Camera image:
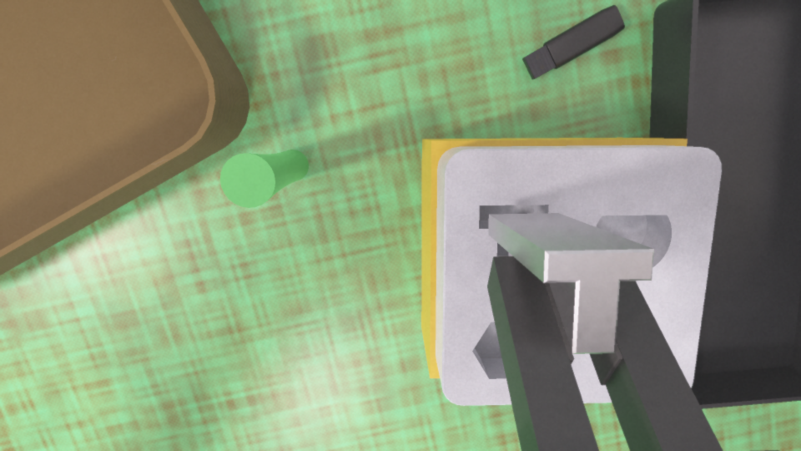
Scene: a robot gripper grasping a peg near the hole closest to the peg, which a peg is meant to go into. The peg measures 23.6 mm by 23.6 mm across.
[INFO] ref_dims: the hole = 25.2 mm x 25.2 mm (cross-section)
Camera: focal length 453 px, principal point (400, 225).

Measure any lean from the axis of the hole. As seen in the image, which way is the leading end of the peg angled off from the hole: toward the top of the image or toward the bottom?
bottom
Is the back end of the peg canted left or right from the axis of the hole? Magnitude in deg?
0.2° left
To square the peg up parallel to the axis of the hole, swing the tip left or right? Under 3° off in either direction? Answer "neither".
neither
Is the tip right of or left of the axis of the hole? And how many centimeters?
0.0 cm
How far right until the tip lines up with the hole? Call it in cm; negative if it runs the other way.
0.0
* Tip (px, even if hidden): (522, 247)
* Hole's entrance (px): (512, 239)
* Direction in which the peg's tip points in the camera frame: [-0.02, -0.16, 0.99]
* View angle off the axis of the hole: 20.2°
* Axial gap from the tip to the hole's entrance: 1.2 cm
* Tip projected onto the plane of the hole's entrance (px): (513, 239)
